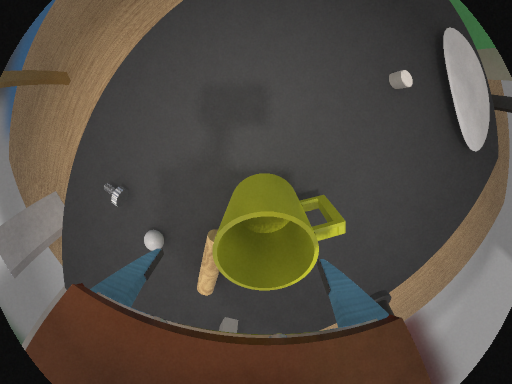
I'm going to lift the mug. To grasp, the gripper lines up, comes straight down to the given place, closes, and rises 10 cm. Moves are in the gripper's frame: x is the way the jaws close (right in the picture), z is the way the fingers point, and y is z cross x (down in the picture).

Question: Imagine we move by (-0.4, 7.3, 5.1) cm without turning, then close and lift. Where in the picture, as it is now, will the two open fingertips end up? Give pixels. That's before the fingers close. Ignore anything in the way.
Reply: (198, 272) and (284, 278)

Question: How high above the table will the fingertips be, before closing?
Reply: 6.7 cm

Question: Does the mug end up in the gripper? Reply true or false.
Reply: false

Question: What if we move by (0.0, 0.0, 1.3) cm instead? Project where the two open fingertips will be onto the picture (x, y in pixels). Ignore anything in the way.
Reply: (172, 238) and (312, 247)

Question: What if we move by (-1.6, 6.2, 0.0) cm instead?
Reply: (168, 302) and (276, 315)

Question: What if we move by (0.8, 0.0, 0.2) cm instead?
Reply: (177, 251) and (329, 258)

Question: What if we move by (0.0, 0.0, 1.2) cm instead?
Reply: (171, 239) and (312, 248)

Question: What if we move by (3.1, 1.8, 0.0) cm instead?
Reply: (216, 279) and (353, 277)

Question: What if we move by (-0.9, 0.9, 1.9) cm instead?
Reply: (166, 242) and (294, 252)

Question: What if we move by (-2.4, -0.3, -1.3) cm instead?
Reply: (120, 253) and (277, 276)
